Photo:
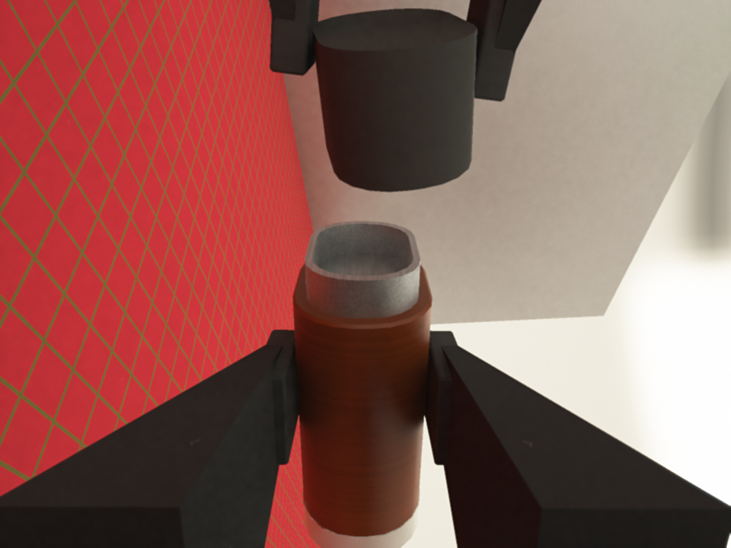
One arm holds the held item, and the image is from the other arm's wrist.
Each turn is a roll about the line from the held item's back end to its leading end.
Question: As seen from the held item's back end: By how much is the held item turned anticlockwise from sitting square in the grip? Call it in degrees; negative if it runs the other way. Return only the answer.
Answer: 11
